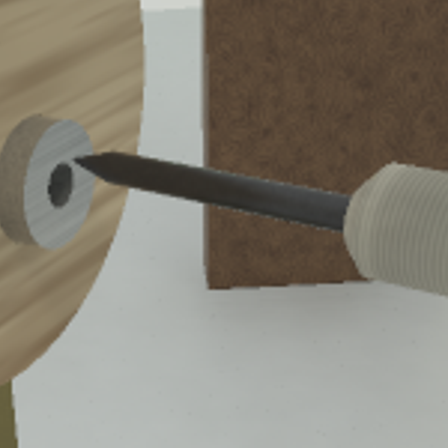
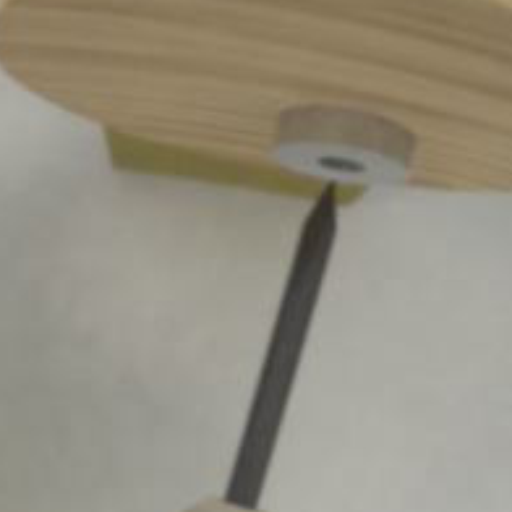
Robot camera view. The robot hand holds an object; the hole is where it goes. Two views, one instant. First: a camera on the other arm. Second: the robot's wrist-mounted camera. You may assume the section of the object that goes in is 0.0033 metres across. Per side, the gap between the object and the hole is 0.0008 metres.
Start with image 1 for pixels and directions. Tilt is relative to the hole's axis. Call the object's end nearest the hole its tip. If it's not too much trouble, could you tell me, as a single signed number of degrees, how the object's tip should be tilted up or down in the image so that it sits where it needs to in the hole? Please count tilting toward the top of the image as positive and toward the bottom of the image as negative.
-2°
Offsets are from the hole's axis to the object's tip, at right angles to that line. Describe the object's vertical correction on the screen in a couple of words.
Move it down
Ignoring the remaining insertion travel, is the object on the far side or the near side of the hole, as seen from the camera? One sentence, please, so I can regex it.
It is on the near side.
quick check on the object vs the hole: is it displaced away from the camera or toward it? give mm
toward the camera, 2.4 mm
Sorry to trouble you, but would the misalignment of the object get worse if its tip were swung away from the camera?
Yes
